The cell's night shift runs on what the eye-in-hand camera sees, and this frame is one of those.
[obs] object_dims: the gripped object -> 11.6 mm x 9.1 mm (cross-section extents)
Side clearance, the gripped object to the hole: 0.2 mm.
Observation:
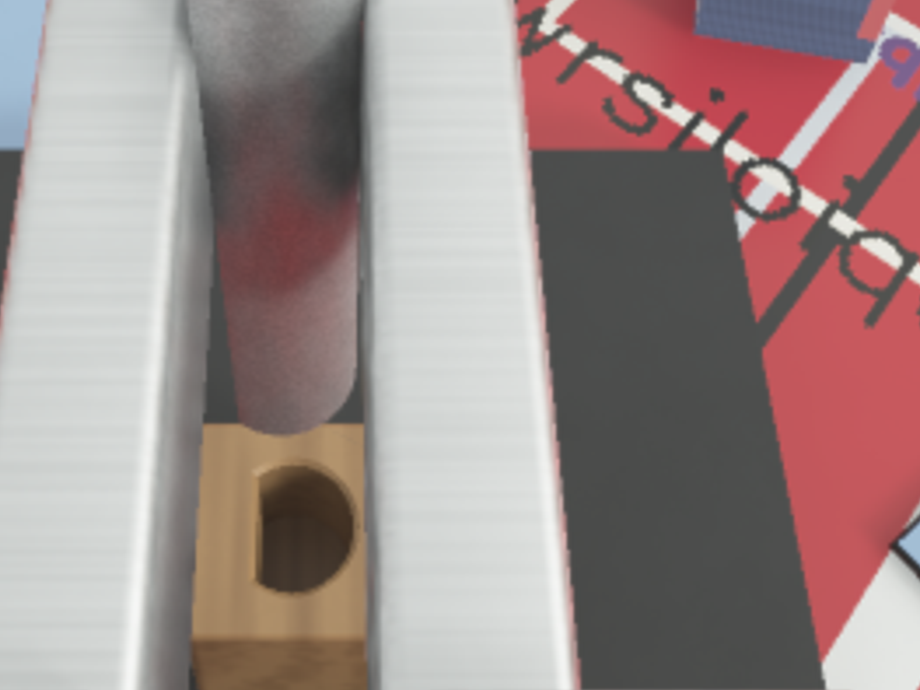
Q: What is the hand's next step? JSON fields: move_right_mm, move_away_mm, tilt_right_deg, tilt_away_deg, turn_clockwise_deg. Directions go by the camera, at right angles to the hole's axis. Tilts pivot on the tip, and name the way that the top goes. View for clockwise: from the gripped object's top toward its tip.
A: {"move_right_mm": -0.1, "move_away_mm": 0.0, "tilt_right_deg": 0, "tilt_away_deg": 0, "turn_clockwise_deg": 0}

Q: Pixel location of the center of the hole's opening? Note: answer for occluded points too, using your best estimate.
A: (292, 525)

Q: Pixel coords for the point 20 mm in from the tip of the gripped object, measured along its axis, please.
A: (275, 242)

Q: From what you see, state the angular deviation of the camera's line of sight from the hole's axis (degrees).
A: 18

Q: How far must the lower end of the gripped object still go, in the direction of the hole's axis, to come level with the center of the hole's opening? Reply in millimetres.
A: 37.7 mm

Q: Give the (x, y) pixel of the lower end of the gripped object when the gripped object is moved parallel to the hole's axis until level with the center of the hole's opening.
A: (292, 525)
